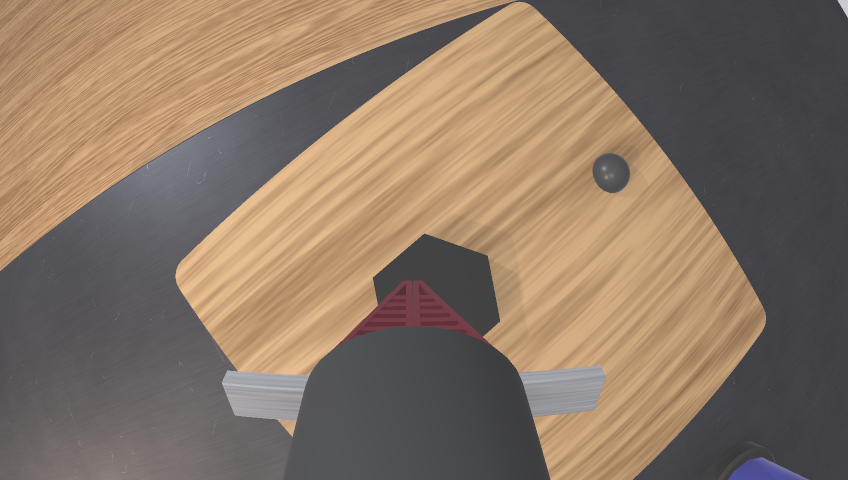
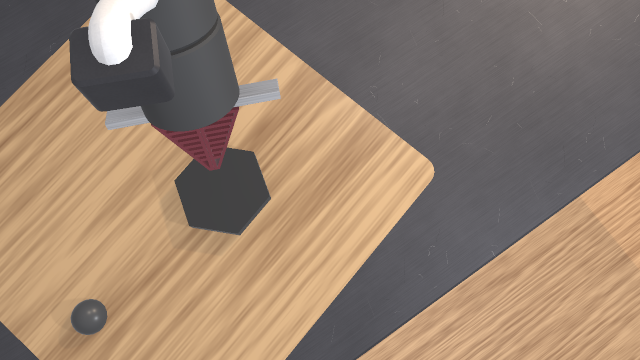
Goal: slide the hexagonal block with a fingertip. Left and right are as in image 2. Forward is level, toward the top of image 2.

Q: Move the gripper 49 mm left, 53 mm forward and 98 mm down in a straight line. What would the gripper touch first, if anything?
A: Nothing
